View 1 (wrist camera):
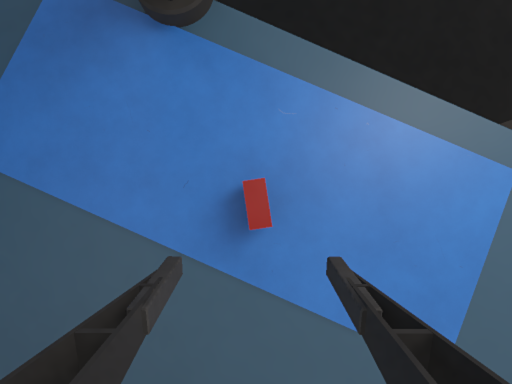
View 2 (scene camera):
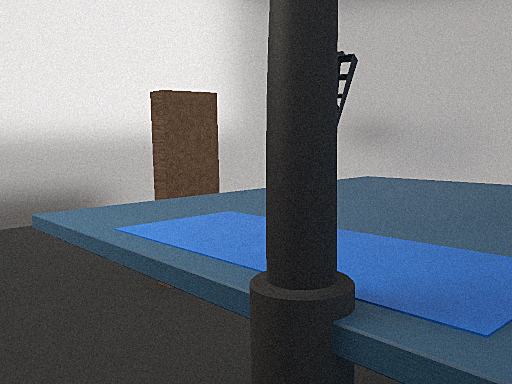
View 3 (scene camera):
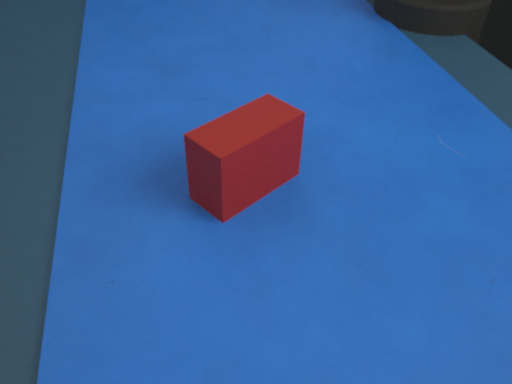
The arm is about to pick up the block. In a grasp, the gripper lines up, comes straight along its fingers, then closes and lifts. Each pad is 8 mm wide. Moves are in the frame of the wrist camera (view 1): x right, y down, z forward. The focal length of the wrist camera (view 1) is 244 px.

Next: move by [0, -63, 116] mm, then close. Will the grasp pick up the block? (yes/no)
no

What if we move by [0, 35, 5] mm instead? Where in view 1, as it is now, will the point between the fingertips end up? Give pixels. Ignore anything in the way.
[254, 327]

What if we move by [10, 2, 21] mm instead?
[271, 258]

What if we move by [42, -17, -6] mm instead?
[339, 235]

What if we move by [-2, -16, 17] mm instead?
[252, 230]
